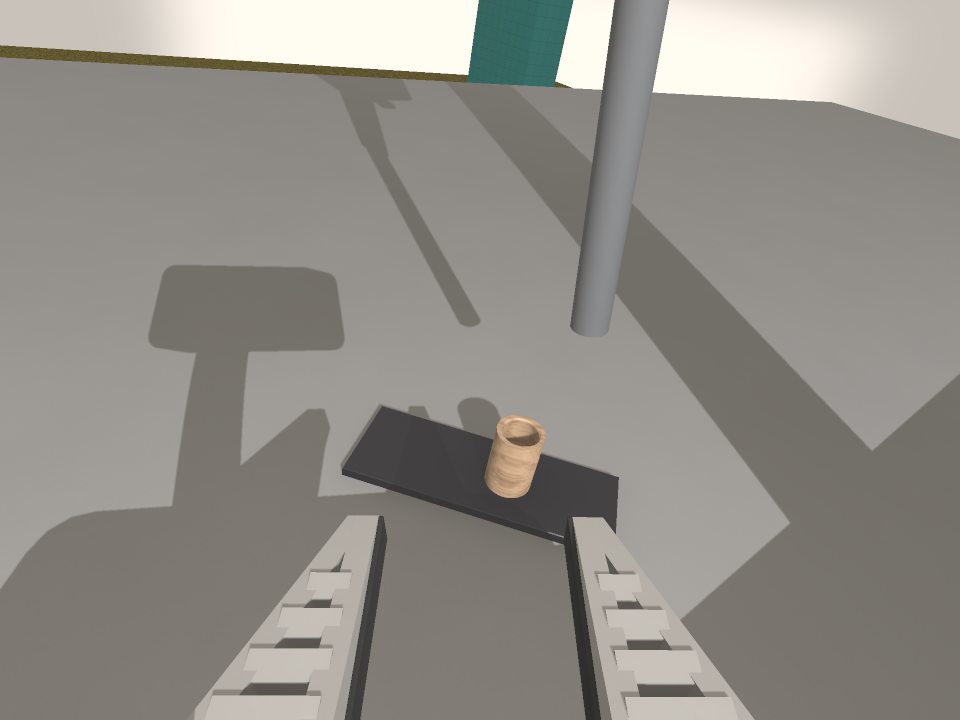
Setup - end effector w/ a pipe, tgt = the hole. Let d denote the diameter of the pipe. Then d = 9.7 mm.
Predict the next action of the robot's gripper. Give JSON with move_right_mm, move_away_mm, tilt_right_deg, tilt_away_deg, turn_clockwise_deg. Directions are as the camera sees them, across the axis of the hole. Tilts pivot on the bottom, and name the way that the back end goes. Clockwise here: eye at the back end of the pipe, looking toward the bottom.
{"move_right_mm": -9.0, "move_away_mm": -4.8, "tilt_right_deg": 8, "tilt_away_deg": 2, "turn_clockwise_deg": 0}
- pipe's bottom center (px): (589, 327)
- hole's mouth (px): (521, 431)
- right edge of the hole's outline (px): (539, 437)
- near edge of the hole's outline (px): (517, 444)
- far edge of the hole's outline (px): (525, 420)
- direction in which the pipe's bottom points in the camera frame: [-0.03, 0.82, 0.57]
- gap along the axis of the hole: 3.65 cm
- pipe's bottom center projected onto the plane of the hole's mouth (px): (554, 431)
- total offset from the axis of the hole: 1.02 cm
